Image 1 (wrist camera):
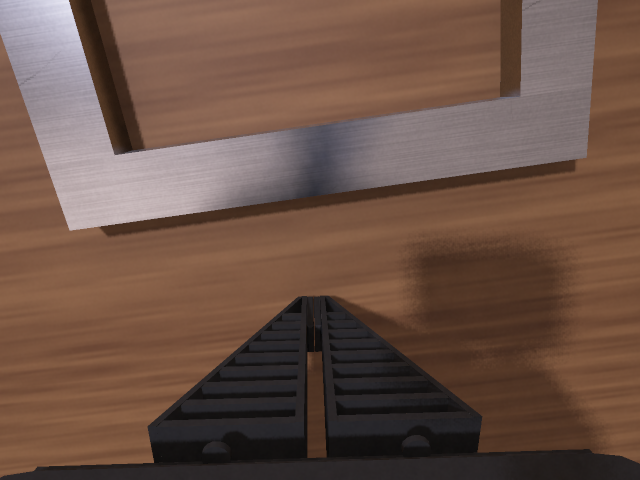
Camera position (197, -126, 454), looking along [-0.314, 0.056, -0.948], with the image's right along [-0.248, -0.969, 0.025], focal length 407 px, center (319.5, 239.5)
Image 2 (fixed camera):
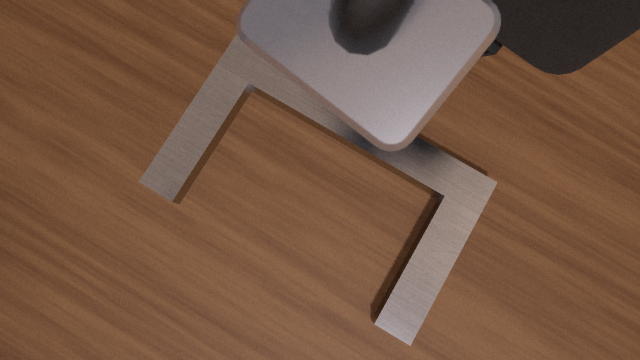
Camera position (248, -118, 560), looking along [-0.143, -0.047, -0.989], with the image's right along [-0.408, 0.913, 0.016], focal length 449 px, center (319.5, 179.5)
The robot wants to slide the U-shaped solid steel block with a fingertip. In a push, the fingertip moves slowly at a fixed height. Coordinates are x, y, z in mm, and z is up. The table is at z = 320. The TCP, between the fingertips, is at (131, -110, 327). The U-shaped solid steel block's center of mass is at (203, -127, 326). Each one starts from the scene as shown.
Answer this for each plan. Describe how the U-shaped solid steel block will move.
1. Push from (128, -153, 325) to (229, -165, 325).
It slides, and turns counterclockwise by about 35° (seen from above).
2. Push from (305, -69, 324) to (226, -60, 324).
It slides, and turns counterclockwise by about 20° (seen from above).
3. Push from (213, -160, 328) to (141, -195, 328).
It slides, and turns clockwise by about 20° (seen from above).
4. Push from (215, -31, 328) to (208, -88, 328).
It slides along with almost no turn.
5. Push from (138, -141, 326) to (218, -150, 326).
It slides, and turns counterclockwise by about 25° (seen from above).
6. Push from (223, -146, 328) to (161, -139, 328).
It slides, and turns clockwise by about 15° (seen from above).
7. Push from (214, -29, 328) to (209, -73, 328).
It slides along with almost no turn.
